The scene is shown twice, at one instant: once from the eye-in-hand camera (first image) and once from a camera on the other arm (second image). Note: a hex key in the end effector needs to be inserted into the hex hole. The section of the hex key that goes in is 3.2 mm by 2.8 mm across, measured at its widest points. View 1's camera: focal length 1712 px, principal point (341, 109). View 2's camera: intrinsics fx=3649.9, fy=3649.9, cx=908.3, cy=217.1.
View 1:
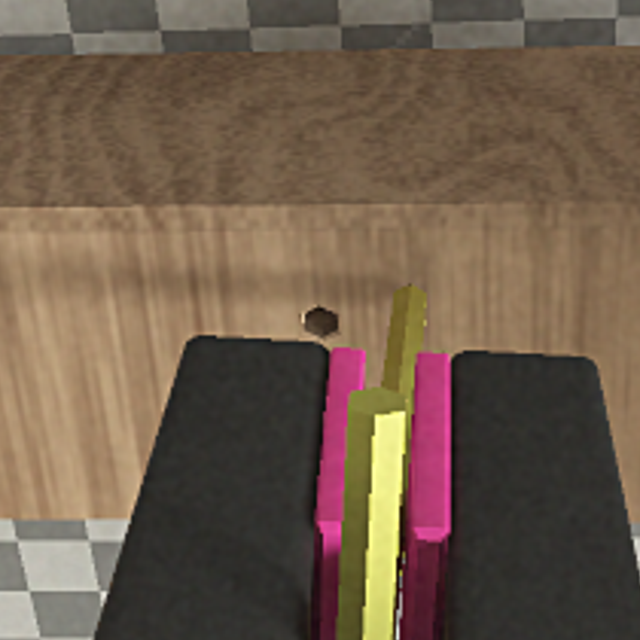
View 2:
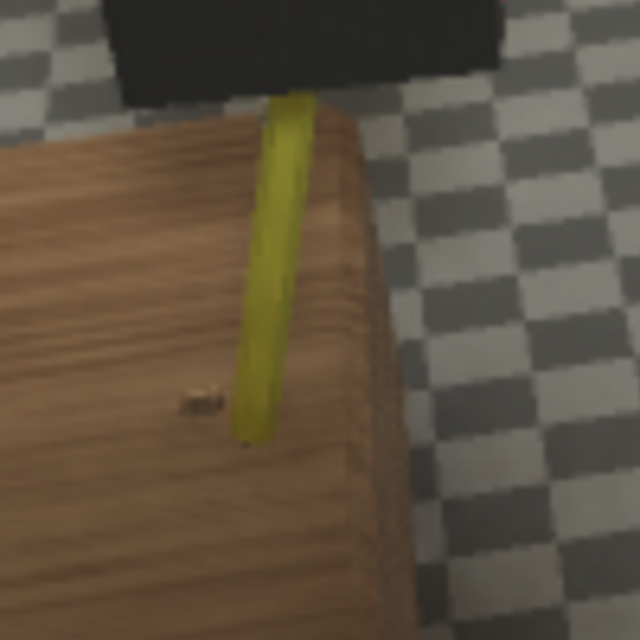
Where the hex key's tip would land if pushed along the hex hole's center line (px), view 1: (410, 288)
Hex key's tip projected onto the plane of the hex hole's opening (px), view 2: (256, 455)
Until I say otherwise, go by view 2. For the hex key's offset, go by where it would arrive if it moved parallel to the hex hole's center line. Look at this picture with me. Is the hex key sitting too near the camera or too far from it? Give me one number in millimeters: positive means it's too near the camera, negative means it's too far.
+8.5 mm
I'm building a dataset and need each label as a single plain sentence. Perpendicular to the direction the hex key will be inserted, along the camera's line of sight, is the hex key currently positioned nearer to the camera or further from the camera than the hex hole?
It is positioned nearer to the camera.
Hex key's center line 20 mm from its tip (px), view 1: (397, 408)
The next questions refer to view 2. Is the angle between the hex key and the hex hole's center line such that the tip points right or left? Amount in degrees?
Left, 15.4°
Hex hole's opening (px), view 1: (319, 324)
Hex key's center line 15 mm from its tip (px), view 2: (274, 244)
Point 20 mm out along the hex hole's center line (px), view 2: (148, 157)
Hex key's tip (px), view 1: (410, 300)
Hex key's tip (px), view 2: (252, 435)
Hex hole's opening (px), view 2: (200, 403)
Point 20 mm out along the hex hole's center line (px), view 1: (302, 489)
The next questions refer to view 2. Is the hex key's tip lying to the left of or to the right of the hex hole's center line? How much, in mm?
Right, 3.1 mm
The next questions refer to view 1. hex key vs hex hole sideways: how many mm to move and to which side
7.7 mm, left
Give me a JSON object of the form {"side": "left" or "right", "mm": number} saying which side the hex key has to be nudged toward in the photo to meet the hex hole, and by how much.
{"side": "left", "mm": 7.7}
